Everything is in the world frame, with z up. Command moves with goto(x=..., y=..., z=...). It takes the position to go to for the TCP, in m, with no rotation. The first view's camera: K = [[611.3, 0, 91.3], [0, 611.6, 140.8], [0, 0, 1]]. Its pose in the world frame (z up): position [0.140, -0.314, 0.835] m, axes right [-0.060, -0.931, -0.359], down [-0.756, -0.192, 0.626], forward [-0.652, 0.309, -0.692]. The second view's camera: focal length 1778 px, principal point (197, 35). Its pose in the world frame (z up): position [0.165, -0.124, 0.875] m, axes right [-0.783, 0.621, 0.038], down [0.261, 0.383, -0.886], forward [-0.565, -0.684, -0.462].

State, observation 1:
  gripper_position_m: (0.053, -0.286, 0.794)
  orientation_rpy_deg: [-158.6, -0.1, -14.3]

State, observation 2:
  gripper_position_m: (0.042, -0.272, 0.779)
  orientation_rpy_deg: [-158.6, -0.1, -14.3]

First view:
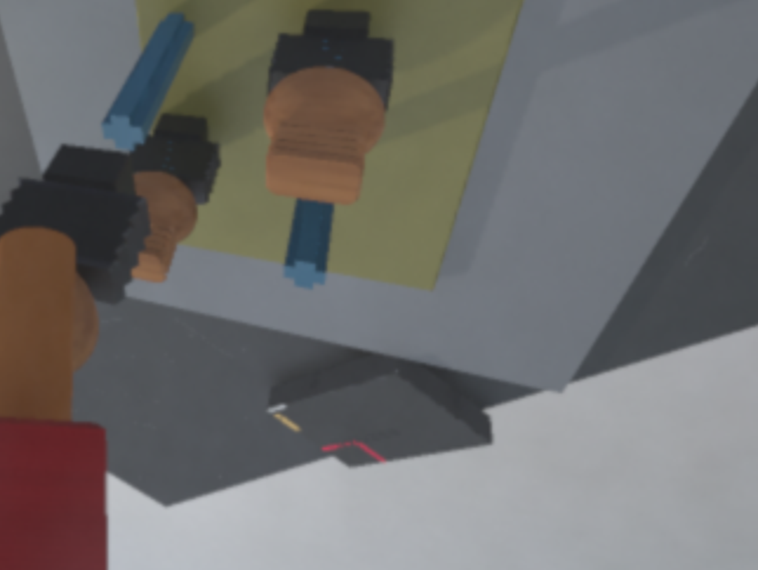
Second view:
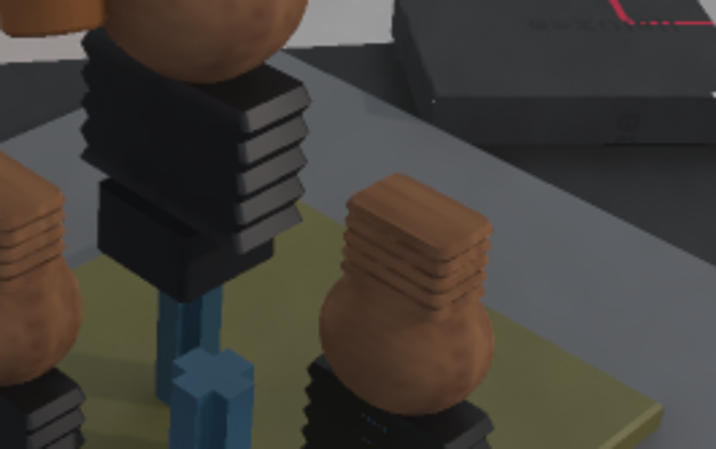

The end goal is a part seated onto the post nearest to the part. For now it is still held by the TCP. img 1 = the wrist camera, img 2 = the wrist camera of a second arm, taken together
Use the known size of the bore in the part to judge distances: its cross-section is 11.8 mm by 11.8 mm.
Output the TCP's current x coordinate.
0.042

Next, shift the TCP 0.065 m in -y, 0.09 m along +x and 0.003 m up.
goto(x=0.132, y=-0.337, z=0.782)

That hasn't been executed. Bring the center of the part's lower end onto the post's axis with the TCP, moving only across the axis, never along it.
goto(x=0.038, y=-0.270, z=0.779)

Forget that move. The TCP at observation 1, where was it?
(0.053, -0.286, 0.794)
